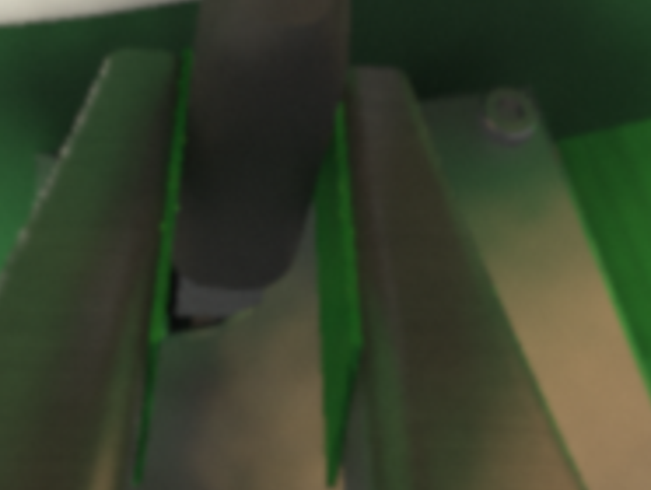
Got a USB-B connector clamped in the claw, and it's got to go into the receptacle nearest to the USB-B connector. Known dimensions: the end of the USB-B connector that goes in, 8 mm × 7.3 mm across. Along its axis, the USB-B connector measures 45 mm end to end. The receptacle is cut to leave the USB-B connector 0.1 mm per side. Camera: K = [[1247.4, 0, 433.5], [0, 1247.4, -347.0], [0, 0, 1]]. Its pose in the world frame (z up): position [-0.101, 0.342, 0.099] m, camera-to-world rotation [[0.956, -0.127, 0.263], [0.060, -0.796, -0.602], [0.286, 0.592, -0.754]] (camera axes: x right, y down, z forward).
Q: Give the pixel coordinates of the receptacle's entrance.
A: (201, 285)
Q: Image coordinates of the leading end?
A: (222, 271)
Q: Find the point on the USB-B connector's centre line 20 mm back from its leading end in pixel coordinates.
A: (246, 155)
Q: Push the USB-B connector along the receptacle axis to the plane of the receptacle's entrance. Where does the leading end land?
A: (211, 330)
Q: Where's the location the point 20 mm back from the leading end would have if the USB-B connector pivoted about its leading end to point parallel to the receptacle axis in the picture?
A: (247, 140)
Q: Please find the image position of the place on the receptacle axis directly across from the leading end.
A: (212, 225)
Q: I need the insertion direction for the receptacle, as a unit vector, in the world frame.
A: [-0.14, -0.99, 0.00]
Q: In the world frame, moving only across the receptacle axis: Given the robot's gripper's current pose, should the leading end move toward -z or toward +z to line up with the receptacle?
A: -z
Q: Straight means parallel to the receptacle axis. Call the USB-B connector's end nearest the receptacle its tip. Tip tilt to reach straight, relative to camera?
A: 4° toward the camera.
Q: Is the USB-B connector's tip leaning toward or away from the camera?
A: It's leaning away from the camera.
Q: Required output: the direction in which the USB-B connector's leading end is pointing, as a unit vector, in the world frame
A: [-0.13, -0.99, -0.06]
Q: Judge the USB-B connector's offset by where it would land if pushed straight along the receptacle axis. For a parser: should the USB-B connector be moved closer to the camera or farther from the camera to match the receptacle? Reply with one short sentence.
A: It should be moved farther from the camera.
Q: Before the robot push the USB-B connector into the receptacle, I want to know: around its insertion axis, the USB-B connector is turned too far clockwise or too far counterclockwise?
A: Too far clockwise
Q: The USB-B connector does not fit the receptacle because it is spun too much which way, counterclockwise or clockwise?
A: clockwise
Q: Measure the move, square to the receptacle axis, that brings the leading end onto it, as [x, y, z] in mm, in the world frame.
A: [-0.2, 0.0, -4.4]
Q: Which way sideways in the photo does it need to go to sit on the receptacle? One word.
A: left
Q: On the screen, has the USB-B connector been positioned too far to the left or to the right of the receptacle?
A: It has been positioned too far to the right.
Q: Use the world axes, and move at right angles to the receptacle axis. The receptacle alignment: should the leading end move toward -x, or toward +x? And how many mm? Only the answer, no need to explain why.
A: -x, 0.2 mm
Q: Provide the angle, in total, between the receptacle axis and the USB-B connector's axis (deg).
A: 4°
